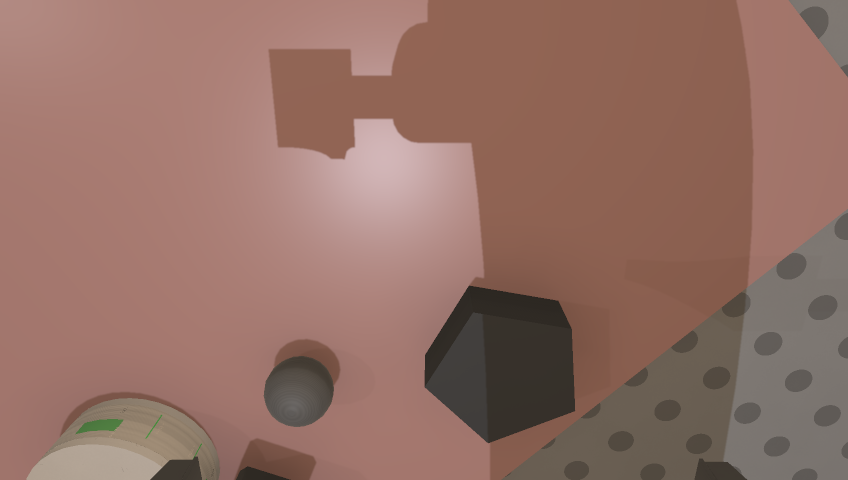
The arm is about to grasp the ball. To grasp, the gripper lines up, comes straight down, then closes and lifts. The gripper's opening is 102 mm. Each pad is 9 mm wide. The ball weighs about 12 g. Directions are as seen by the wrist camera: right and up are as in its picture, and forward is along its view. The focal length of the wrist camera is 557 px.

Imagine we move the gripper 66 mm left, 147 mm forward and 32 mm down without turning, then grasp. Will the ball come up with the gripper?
No.

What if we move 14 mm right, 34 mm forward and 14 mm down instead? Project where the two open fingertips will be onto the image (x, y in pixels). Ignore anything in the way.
(302, 472) and (684, 473)

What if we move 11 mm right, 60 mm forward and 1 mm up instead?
(312, 390) and (636, 391)

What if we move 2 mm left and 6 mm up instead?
(190, 444) and (683, 446)

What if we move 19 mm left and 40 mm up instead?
(110, 278) and (603, 278)

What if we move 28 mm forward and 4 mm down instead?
(245, 444) and (642, 445)
